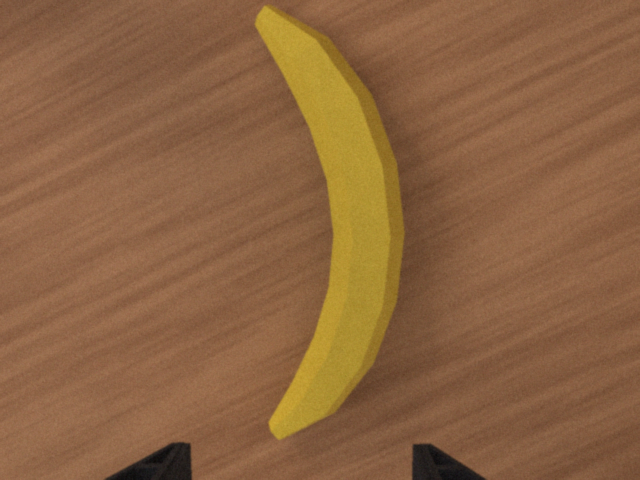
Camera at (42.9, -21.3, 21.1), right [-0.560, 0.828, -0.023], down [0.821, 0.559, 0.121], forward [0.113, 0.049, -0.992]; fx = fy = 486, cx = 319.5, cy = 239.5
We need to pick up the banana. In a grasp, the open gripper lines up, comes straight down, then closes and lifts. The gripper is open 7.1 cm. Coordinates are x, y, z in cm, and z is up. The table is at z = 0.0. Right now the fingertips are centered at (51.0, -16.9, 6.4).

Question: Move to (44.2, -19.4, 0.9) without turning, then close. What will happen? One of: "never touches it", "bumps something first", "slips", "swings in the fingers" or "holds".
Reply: holds

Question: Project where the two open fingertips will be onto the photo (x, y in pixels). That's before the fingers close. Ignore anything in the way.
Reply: (265, 231) and (435, 230)

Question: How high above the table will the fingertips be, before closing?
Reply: 0.9 cm

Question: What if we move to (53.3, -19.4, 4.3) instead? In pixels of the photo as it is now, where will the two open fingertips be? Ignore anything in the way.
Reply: (119, 443) and (310, 444)

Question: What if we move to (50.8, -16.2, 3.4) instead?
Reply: (231, 426) and (416, 426)

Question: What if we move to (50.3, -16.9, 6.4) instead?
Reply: (204, 447) and (425, 449)

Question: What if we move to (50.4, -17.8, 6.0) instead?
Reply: (184, 429) and (399, 430)
